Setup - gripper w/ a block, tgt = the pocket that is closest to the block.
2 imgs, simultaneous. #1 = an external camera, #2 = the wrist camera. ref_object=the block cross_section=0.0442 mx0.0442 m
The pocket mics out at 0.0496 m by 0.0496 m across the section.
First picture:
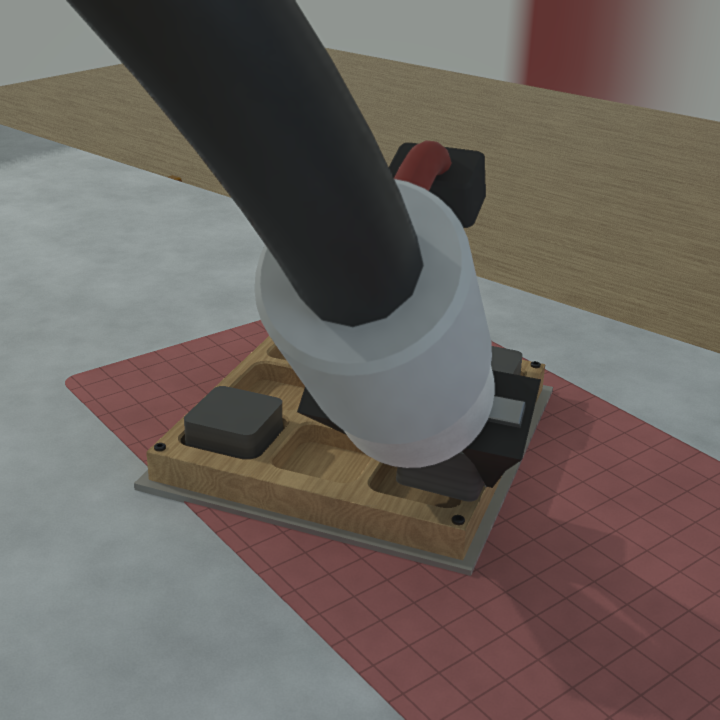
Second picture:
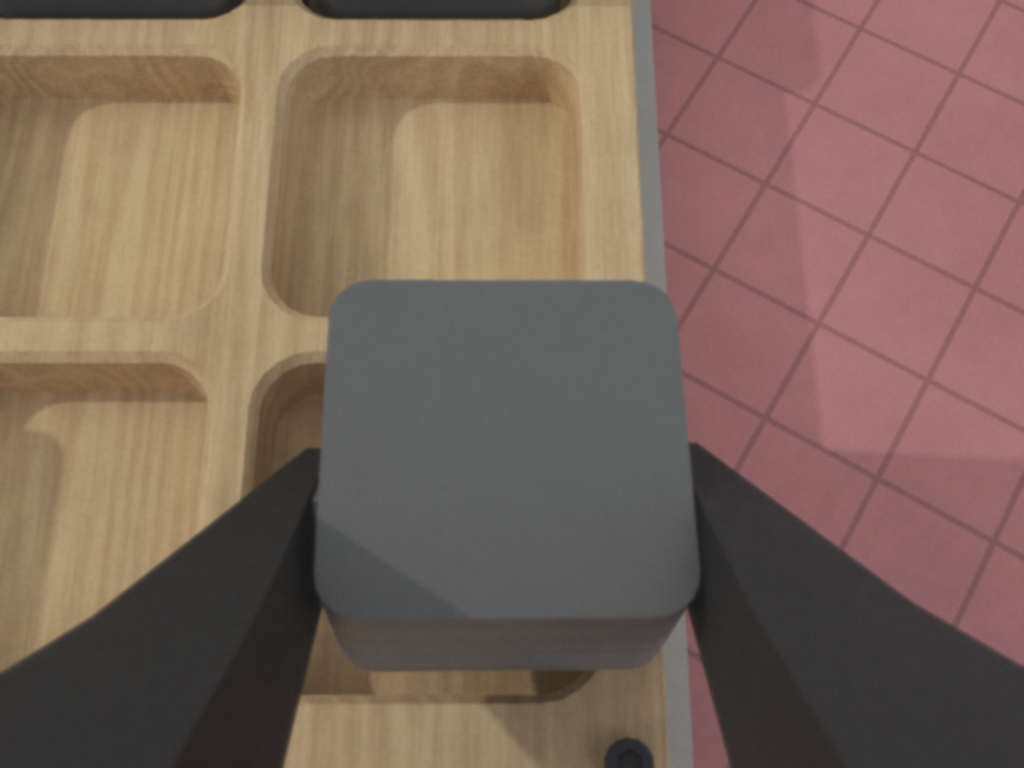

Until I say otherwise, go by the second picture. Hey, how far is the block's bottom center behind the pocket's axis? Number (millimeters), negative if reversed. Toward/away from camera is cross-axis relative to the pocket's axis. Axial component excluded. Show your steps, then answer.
The second picture: bottom at (500, 512), pocket at (420, 517)
The first picture: bottom at (445, 472), pocket at (424, 473)
Let g be the gap along the axis, d the offset away from the second picture's camera, and s the offset to the right in the second picture
s ≈ 11.3 mm
In the second picture it looks -2.2 mm out along the axis: 0.29 g + 0.95 d - 0.11 s = -2.2
In the first picture it looks 1.2 mm out along the axis: 0.83 g + 0.56 d - 0.07 s = 1.2
Solving: g = 3.9 mm, d = -2.2 mm
So: -2.2
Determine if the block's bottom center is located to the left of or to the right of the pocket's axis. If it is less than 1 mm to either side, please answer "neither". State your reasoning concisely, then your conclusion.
Bottom at (500, 512), pocket at (420, 517)
Gap along the axis ≈ 4.0 mm
Pushed straight in, it lands at (500, 520)
Its miss has a component of 78.7 px to the right
Scale that way ≈ 6.96 px/mm
Offset = 78.7 / 6.96 = 11.3 mm
So: Right
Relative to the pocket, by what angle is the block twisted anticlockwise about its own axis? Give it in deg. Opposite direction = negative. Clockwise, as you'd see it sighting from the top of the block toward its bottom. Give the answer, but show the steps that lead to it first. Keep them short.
Across its bottom, its midline runs from (342, 513) to (656, 512)
Matched to the pocket, that would run from (342, 511) to (656, 514)
So it's rolled about 1° anticlockwise
So: 1
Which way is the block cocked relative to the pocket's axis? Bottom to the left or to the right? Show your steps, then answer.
Bottom at (500, 512)
20 mm back along its center line: (504, 459)
If it were straight, that would be at (499, 467)
The difference has a component of 6.3 px to the right
At about 7.97 px/mm, that's 6.3 / 7.97 = 0.8 mm
Its top leans asin(0.8 / 20) = 2° that way, so its bottom points to the left
So: Left
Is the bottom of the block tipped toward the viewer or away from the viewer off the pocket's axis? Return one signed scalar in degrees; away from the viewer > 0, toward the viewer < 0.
-3
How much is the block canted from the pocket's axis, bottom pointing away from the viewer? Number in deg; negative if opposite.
-3
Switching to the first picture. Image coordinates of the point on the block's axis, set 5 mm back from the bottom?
(446, 464)
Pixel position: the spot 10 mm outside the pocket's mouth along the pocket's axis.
(425, 457)
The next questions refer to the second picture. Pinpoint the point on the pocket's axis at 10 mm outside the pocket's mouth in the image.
(415, 496)
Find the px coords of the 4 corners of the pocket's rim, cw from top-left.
(261, 359), (588, 359), (597, 693), (232, 693)
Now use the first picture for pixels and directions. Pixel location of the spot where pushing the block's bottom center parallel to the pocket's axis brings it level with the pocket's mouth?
(444, 478)
